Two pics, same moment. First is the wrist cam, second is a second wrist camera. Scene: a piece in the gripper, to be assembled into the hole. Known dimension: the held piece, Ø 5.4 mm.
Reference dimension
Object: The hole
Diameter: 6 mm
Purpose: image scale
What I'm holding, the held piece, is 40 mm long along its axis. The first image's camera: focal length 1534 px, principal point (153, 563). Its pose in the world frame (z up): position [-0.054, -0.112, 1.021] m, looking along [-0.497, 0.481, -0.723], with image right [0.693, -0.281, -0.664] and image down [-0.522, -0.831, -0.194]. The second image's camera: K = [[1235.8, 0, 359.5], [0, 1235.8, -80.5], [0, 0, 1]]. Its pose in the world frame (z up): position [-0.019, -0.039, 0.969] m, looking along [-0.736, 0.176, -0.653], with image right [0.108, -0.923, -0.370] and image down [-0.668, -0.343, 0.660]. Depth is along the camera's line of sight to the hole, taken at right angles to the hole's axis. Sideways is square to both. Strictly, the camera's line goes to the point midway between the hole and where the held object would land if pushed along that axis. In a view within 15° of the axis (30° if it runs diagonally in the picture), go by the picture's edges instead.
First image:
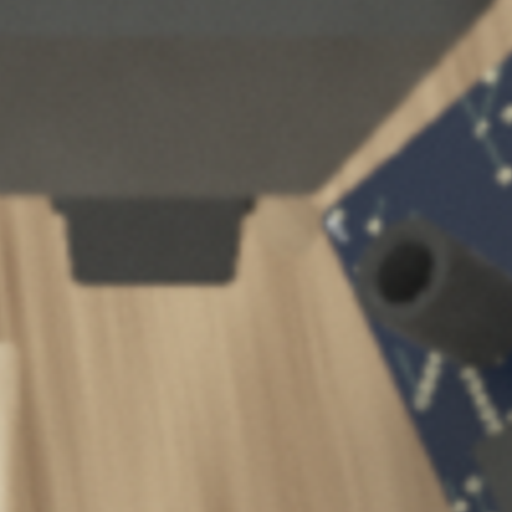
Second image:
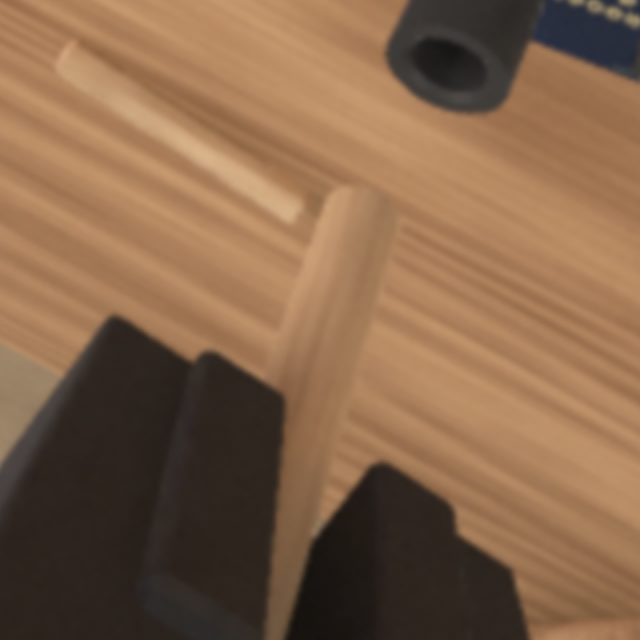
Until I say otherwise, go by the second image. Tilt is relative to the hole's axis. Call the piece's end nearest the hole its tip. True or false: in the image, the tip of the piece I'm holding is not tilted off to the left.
False

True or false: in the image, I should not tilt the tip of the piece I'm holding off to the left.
True
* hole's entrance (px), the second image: (446, 71)
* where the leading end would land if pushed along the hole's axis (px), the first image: (371, 275)
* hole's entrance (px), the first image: (401, 270)
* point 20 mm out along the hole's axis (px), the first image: (260, 185)
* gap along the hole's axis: 11.3 mm
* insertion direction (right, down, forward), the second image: [0.37, -0.66, 0.65]
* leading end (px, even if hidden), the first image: (296, 231)
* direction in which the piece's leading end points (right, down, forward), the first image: [0.47, 0.21, 0.86]
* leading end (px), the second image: (365, 206)
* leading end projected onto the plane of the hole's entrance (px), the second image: (421, 83)
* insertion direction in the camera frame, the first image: [0.66, 0.19, 0.72]

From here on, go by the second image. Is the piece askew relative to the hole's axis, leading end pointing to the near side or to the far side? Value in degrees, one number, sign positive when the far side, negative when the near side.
+13

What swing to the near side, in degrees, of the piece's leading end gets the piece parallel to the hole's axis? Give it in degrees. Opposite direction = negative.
+13
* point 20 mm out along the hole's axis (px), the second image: (342, 308)
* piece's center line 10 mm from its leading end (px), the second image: (328, 322)

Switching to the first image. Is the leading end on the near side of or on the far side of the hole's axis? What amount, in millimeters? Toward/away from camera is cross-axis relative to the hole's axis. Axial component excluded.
2.6 mm to the far side
